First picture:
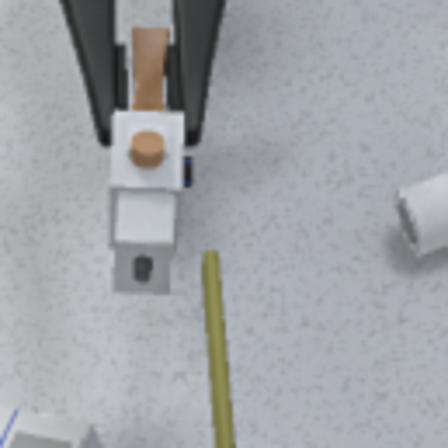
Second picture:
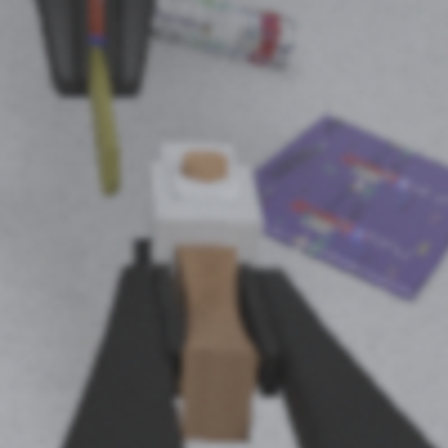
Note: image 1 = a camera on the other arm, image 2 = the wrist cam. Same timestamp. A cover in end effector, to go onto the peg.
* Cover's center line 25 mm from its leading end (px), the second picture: (203, 277)
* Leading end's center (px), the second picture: (193, 192)
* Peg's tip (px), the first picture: (210, 262)
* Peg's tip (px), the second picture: (110, 172)
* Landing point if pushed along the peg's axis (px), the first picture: (142, 272)
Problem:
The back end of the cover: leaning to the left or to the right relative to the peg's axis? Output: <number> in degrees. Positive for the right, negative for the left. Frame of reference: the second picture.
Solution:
-3
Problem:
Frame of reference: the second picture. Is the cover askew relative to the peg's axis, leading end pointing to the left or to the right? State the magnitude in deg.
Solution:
3° right
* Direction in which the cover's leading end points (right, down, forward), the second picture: [0.02, -0.31, 0.95]
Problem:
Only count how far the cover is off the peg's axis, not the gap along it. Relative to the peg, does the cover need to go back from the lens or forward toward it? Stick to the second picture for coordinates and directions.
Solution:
Forward toward the lens, 4.6 mm.
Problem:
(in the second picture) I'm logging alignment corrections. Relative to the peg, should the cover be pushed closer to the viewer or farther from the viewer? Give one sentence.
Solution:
It should be pushed closer to the viewer.
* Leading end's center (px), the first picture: (142, 269)
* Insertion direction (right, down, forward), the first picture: [0.02, 0.81, -0.59]
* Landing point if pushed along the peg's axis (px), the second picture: (193, 190)
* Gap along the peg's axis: 0.5 mm
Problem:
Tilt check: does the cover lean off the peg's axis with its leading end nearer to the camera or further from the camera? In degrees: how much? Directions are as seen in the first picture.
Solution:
1° nearer
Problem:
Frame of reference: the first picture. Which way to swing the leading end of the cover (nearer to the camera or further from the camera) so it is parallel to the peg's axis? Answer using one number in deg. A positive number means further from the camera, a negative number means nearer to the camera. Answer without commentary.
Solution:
+1
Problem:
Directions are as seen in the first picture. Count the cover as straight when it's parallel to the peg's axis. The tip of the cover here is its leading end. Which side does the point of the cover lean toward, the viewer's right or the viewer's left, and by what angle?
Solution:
The viewer's left, 3°
